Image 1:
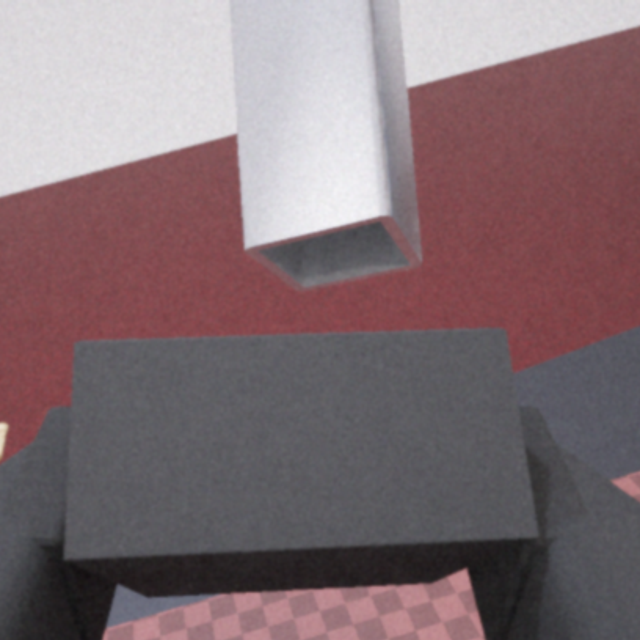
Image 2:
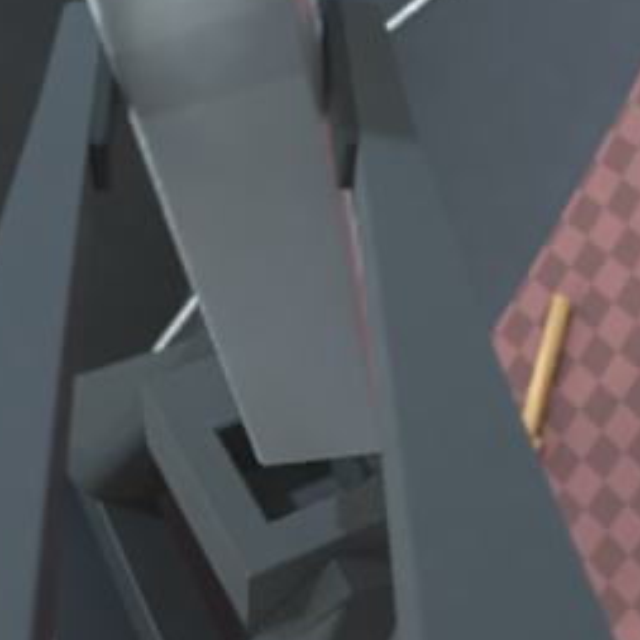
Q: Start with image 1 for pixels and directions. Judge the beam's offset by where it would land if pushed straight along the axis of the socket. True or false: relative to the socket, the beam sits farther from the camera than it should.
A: True
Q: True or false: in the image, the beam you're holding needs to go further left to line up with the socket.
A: True
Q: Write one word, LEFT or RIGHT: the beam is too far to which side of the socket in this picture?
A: RIGHT
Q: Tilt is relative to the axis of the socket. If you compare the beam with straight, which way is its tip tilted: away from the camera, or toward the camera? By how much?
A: Away from the camera, 12 degrees
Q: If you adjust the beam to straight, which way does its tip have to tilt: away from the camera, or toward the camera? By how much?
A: Toward the camera, 12 degrees
